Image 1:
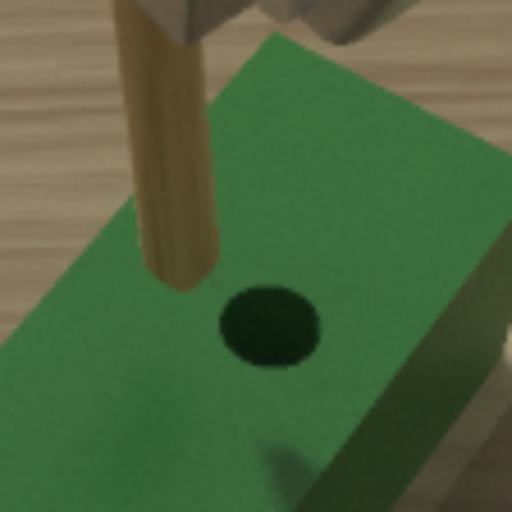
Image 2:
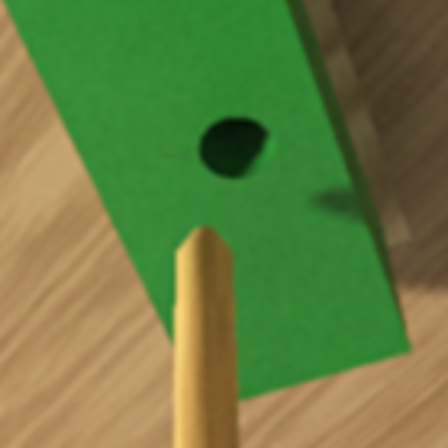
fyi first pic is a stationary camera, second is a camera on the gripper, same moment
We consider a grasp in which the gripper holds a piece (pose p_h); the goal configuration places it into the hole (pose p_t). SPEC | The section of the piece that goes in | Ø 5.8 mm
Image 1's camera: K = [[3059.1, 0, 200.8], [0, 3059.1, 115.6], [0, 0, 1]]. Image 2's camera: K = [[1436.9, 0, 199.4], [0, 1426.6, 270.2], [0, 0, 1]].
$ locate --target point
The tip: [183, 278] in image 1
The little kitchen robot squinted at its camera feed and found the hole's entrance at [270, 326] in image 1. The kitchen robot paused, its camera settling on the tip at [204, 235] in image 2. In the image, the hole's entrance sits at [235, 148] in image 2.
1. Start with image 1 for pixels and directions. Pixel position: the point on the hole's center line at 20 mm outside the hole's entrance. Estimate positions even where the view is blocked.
[292, 164]
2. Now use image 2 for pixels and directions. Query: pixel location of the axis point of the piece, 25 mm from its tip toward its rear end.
[207, 417]
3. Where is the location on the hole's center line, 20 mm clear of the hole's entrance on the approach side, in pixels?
[246, 259]
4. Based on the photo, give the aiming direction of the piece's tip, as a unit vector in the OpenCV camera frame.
[-0.01, -0.70, 0.72]
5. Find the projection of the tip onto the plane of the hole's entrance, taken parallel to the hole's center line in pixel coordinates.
[202, 197]
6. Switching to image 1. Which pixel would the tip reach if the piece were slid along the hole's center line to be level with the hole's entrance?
[178, 333]
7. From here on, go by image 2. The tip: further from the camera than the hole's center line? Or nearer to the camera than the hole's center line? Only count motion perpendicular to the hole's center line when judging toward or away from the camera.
Further
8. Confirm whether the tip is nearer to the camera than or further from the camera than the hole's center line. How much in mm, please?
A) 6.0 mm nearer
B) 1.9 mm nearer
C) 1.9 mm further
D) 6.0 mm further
D
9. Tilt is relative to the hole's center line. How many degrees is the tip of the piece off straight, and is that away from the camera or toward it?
7.2°, toward the camera
